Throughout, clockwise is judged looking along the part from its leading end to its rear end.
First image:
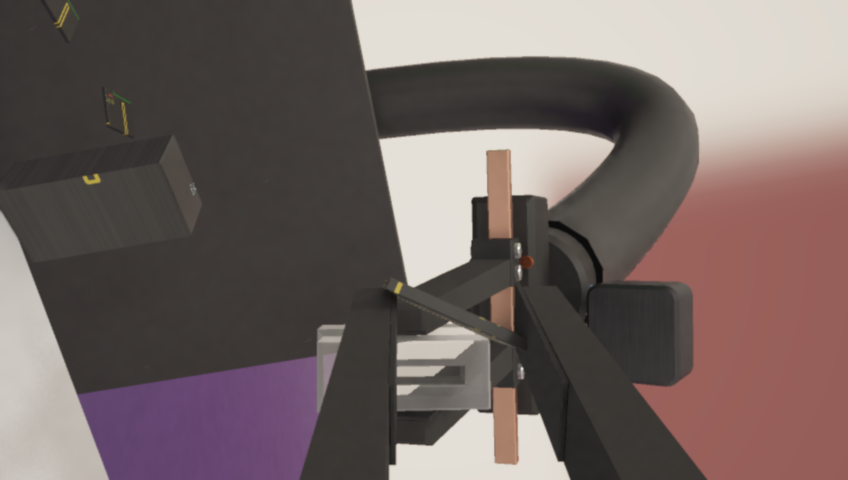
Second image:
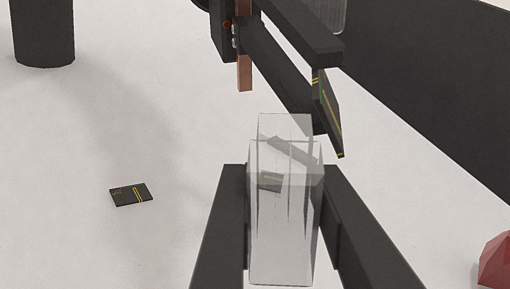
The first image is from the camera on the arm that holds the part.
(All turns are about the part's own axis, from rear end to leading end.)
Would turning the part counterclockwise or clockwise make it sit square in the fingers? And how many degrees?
Clockwise, 24°
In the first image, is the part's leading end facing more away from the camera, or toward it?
Away
